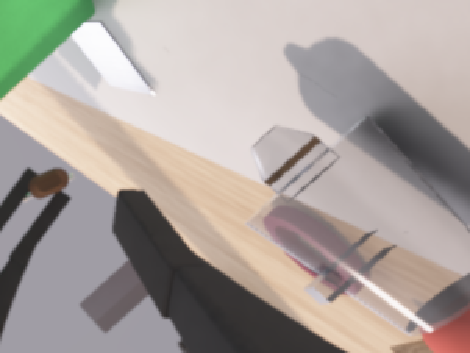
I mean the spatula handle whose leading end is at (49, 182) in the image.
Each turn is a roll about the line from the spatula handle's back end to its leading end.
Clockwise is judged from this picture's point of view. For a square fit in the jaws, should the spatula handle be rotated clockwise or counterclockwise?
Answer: Counterclockwise
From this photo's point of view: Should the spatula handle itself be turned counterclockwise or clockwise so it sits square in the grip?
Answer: Counterclockwise
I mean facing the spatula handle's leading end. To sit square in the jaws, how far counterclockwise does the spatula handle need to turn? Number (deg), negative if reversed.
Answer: 29
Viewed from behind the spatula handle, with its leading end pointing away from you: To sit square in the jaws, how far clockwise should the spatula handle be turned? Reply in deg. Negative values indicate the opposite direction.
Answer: 29
